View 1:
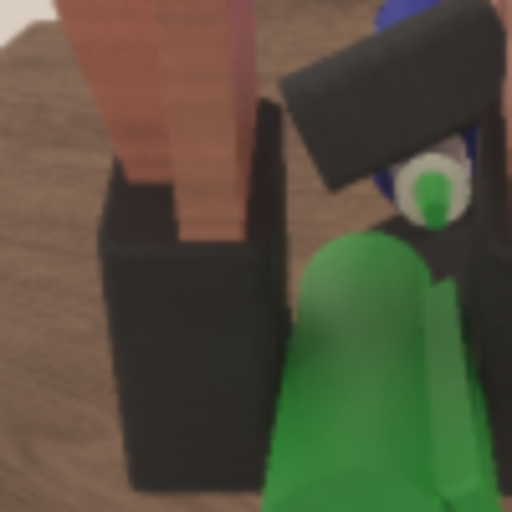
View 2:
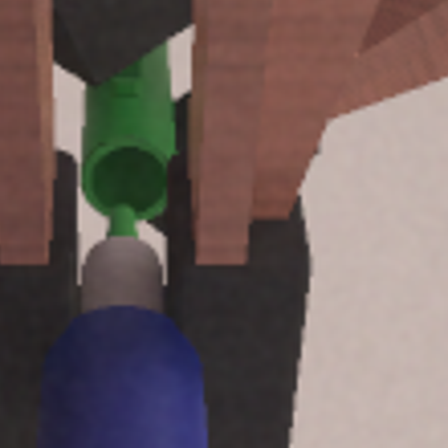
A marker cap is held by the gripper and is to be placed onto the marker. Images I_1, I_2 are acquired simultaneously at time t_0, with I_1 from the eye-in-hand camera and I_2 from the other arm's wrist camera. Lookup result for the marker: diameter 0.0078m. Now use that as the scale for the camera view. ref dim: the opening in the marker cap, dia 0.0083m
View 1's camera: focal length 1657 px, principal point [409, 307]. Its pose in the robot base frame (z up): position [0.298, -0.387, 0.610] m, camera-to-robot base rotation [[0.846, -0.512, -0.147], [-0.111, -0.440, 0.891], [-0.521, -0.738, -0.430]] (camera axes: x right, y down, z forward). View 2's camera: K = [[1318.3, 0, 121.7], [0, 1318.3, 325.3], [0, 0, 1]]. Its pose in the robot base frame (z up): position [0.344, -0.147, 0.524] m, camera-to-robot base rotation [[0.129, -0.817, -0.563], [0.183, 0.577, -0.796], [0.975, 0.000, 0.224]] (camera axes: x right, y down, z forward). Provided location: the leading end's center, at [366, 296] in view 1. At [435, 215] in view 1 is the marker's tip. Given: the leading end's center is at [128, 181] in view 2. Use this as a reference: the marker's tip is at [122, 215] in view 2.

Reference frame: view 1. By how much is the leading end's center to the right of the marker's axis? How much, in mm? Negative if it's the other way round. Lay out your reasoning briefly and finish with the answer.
Leading end at [366, 296], marker at [435, 215]
Gap along the axis ≈ 18.4 mm
Pushed straight on, it lands at [368, 236]
Its miss has a component of 66.8 px to the left
Scale that way ≈ 11.21 px/mm
Offset = 66.8 / 11.21 = 6.0 mm
Answer: -6.0

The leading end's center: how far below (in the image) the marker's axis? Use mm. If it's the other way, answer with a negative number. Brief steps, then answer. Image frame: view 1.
Leading end at [366, 296], marker at [435, 215]
Gap along the axis ≈ 18.4 mm
Pushed straight on, it lands at [368, 236]
Its miss has a component of 21.2 px toward the bottom of the picture
Scale that way ≈ 10.87 px/mm
Offset = 21.2 / 10.87 = 2.0 mm
Answer: 2.0

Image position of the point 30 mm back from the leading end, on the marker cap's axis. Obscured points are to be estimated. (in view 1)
[361, 438]

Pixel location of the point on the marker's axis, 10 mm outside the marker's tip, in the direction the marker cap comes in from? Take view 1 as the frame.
[439, 244]

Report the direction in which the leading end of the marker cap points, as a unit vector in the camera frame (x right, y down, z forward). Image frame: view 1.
[-0.01, -0.30, 0.95]

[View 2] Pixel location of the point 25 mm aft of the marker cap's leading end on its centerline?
[128, 84]

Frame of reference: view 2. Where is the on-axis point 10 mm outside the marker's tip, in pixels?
[122, 165]

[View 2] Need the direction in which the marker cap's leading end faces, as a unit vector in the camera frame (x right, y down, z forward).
[0.00, 0.57, -0.82]

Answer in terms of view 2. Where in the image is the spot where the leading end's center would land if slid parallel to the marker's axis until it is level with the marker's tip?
[129, 271]
